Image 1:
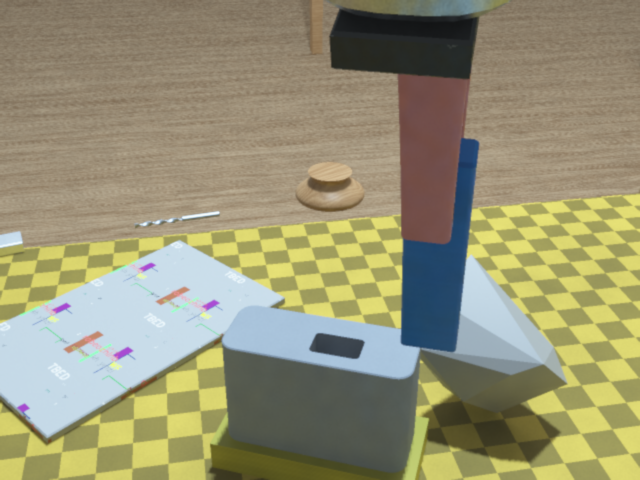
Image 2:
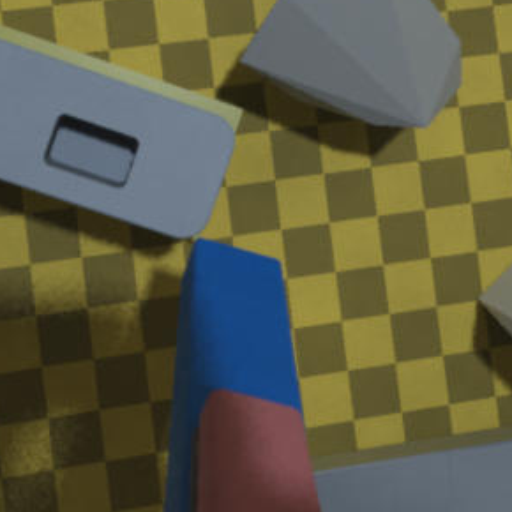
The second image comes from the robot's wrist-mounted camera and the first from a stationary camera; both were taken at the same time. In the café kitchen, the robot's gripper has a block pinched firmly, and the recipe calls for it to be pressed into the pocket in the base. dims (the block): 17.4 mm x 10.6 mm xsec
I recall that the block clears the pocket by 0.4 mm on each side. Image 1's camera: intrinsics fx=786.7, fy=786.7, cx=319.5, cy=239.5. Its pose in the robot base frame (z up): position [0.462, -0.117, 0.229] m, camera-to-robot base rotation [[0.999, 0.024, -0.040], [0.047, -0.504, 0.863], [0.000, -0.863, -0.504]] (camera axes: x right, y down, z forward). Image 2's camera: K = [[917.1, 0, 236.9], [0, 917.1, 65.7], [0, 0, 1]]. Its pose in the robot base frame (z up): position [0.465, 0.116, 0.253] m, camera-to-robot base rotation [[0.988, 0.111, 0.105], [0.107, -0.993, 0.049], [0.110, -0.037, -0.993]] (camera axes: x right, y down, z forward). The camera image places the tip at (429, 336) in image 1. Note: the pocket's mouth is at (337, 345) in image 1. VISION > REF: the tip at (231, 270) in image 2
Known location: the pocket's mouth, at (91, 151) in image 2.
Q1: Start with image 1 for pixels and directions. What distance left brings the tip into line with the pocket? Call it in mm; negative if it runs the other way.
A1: 30.7

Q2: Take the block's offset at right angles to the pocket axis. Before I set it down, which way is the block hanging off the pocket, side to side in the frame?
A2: Right

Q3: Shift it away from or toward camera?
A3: Away

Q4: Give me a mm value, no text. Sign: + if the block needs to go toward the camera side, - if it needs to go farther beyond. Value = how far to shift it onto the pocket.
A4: -17.3

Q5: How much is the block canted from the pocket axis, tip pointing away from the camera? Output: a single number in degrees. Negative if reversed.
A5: 18

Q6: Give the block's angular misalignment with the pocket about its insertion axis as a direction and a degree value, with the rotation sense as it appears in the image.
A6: anticlockwise 3 deg

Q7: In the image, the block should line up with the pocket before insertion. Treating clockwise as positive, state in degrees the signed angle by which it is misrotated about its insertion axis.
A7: -3°
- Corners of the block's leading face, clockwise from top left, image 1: (407, 322), (455, 329), (452, 351), (403, 344)
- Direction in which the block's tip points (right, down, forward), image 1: [0.06, 0.67, 0.74]
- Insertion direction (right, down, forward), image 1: [0.00, 0.86, 0.50]
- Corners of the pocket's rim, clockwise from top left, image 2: (59, 111), (141, 139), (123, 190), (41, 162)
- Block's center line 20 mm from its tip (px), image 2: (233, 325)
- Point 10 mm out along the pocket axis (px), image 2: (89, 154)
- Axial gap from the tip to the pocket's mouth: 19.3 mm
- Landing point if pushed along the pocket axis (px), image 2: (221, 253)
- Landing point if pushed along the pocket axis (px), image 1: (425, 383)

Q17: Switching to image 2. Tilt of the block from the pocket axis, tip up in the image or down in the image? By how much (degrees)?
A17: 17 degrees up

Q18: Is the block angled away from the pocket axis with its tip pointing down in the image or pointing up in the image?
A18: Up
